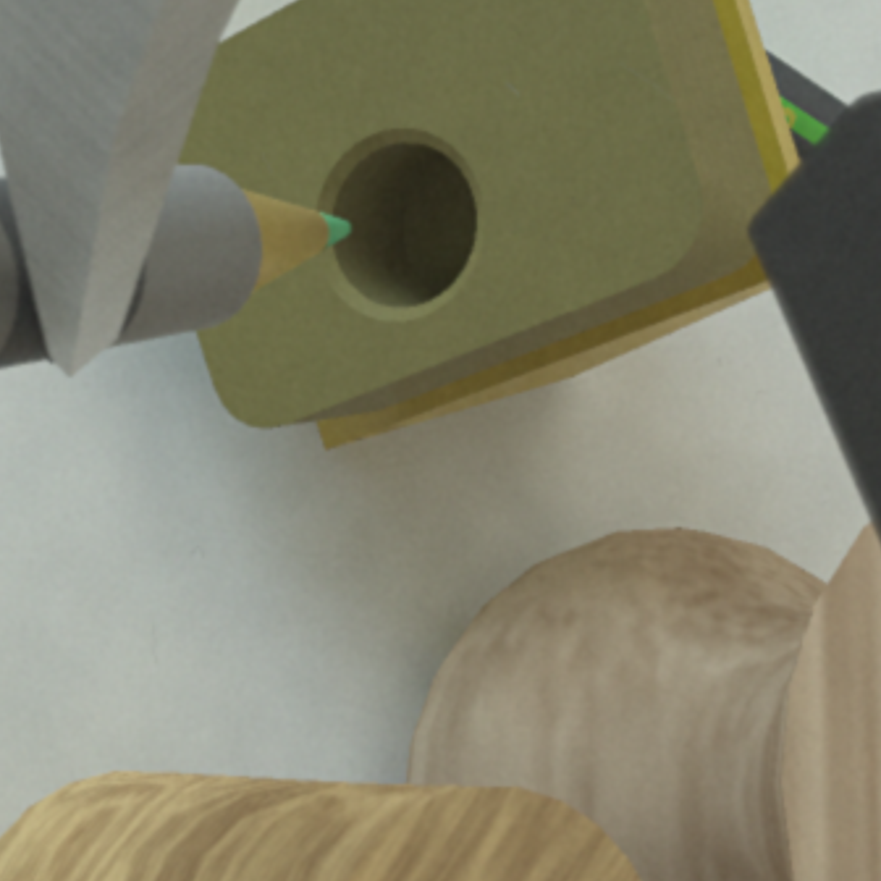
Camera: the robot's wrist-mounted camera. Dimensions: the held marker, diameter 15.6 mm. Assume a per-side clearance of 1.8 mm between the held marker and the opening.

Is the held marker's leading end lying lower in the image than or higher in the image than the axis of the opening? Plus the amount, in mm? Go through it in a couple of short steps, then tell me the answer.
Leading end at [344, 228], opening at [397, 225]
Gap along the axis ≈ 17.1 mm
Pushed straight in, it lands at [408, 229]
Its miss has a component of 3.4 px down in the image
Scale that way ≈ 8.72 px/mm
Offset = 3.4 / 8.72 = 0.4 mm
Final answer: Lower, 0.4 mm
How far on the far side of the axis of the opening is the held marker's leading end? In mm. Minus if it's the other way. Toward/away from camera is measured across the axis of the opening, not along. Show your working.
Leading end at [344, 228], opening at [397, 225]
Gap along the axis ≈ 17.1 mm
Pushed straight in, it lands at [408, 229]
Its miss has a component of 12.0 px closer to the camera
Scale that way ≈ 7.67 px/mm
Offset = 12.0 / 7.67 = 1.6 mm
Final answer: -1.6
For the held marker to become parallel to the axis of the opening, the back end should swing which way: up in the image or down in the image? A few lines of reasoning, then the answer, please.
Leading end at [344, 228]
50 mm back along its center line: [88, 261]
If it were straight, that would be at [93, 223]
The difference has a component of 38.7 px down in the image
At about 11.49 px/mm, that's 38.7 / 11.49 = 3.4 mm
Its back end leans asin(3.4 / 50) = 4° that way, so its leading end points up in the image
Final answer: Up
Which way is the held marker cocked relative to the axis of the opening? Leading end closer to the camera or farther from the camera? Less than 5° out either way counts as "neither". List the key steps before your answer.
If it were straight, the held marker would be seen about 27° from end-on
It's seen about 28° from end-on
Its back end leans 28 - 27 = 1° farther from the camera, so its leading end points closer to the camera
Final answer: neither
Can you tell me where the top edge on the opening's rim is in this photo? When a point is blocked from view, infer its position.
[401, 141]
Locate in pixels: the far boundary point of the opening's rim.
[325, 224]
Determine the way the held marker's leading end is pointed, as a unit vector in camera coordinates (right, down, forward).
[0.55, -0.28, 0.79]
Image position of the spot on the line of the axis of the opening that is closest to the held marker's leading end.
[332, 224]
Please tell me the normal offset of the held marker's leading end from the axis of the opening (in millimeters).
1.6 mm
